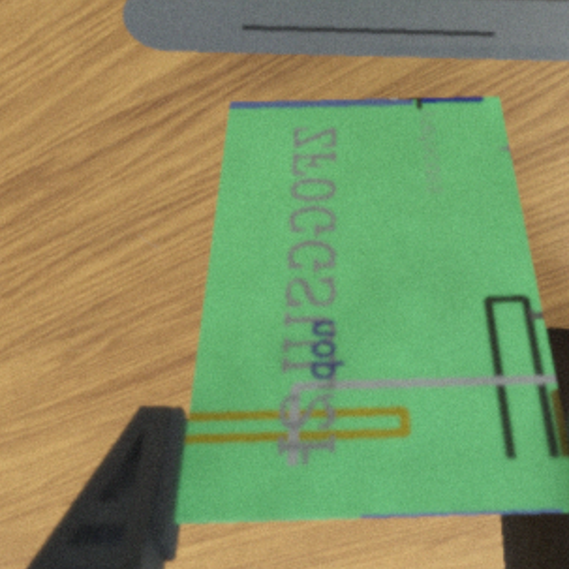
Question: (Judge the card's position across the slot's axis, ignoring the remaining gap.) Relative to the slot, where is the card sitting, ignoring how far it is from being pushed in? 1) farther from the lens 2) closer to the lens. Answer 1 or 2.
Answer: 1
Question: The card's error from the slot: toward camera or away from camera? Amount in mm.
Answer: Away from camera, 1.0 mm.
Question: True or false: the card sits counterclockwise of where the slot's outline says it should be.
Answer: True.
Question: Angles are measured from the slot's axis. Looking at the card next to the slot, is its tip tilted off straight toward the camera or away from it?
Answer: Its tip is tilted off away from the camera.
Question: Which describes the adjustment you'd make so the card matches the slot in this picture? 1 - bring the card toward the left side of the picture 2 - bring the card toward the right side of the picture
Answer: 2
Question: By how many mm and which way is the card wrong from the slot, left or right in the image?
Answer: 0.6 mm left
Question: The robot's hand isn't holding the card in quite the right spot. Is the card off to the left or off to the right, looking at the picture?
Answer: It's off to the left.
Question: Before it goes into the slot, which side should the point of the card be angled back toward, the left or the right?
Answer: It should be angled back toward the right.
